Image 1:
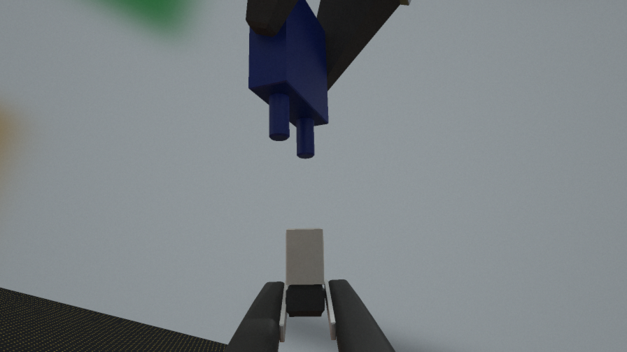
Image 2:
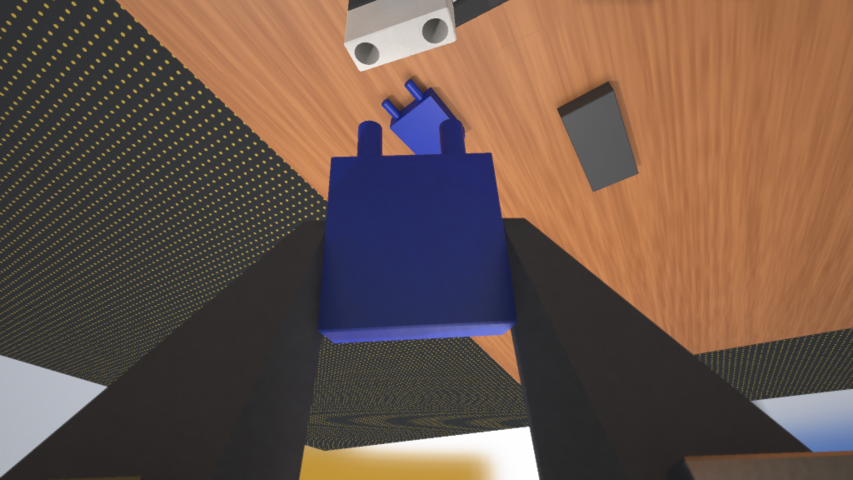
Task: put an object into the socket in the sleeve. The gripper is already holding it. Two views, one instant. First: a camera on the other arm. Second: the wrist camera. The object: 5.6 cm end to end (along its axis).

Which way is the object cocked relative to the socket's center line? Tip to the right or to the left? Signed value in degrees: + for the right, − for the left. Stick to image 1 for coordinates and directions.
+1
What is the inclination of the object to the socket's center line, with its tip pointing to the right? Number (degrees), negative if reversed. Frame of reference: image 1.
+1
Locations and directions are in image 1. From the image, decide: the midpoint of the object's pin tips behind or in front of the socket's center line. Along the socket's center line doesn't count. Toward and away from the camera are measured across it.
in front
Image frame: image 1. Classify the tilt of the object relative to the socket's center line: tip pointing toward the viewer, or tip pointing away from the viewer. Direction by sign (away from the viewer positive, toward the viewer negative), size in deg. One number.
+1
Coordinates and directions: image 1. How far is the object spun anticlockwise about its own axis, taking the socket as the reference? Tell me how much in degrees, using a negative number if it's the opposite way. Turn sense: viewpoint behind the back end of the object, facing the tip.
-19
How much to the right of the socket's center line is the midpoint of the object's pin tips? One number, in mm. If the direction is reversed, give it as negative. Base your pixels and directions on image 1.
-4
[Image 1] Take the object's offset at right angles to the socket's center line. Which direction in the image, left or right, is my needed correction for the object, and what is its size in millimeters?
Right, 4 mm
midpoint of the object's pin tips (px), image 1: [293, 148]
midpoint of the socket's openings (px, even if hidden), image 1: [307, 235]
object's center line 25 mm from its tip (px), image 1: [292, 81]
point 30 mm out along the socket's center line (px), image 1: [306, 147]
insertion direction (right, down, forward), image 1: [0.01, 0.96, -0.27]
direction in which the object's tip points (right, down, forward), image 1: [0.03, 0.97, -0.25]
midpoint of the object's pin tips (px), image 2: [410, 126]
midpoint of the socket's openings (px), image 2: [400, 42]
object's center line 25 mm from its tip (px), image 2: [413, 205]
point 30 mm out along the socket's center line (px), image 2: [399, 118]
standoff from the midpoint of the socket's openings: 29 mm
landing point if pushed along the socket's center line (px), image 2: [409, 53]
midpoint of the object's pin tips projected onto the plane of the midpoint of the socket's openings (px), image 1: [293, 234]
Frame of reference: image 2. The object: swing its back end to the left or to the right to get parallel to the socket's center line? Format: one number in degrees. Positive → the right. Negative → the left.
-1
